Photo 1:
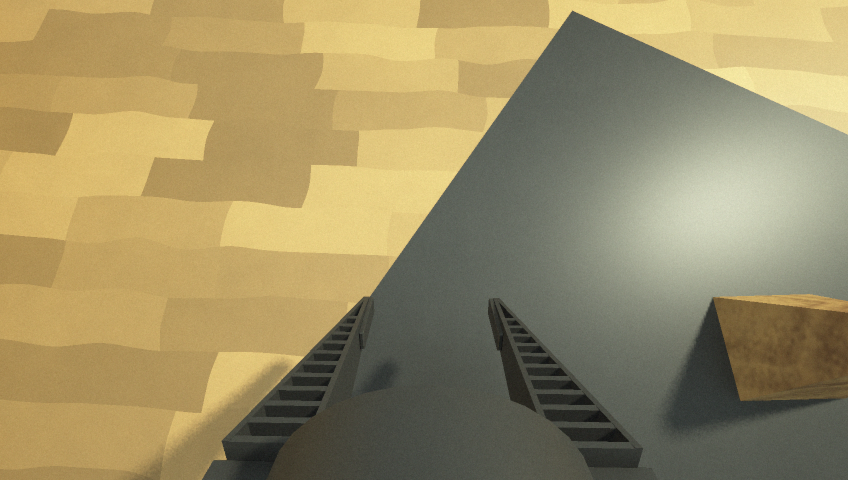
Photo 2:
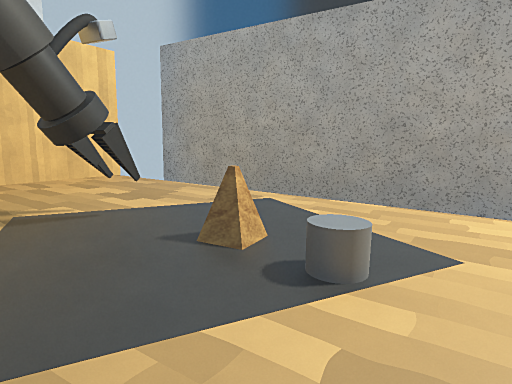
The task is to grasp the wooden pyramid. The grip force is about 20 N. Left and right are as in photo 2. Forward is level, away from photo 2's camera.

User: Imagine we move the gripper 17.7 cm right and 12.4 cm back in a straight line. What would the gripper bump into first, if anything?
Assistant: The wooden pyramid
